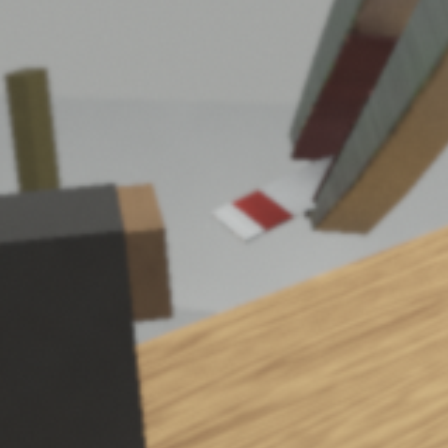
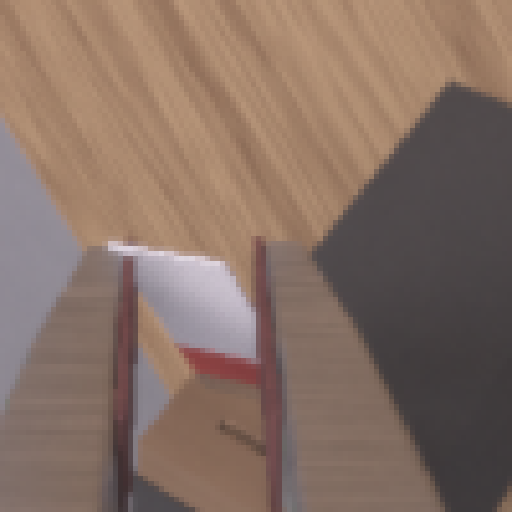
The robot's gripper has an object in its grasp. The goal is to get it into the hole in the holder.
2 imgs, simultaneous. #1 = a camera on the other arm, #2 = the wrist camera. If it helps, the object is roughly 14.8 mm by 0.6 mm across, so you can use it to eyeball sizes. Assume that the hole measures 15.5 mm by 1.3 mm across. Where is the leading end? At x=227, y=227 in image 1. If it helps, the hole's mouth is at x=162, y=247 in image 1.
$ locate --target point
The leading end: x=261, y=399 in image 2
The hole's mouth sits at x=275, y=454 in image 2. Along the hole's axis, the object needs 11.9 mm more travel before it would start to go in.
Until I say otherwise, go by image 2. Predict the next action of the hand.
Swing the object's back end 20° right and 8° away from the camera, pivoting on its leading end. Turn it 8° clockwise, as seen from its back end. Move the object 1.9 mm right and 1.3 mm away from the camera. Then guide it straight in.

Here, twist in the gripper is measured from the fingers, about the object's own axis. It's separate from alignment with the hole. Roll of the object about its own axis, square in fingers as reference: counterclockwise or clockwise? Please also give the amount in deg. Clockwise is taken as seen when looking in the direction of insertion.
Clockwise, 25°
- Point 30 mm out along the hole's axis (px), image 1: x=329, y=229
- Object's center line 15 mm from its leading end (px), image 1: x=300, y=190
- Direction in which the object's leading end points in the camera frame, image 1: [-0.87, 0.45, -0.22]
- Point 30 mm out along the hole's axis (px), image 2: x=281, y=284
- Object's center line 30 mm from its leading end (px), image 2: x=165, y=254
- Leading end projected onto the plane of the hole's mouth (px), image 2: x=259, y=462
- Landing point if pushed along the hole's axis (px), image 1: x=161, y=234

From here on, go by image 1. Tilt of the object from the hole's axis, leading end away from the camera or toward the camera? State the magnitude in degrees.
Toward, 9°

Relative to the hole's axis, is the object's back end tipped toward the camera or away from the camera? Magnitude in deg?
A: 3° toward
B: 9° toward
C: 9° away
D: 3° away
C

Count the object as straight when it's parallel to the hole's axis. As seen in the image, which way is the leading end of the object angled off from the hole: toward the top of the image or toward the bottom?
bottom

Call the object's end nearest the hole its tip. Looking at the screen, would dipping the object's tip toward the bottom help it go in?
No
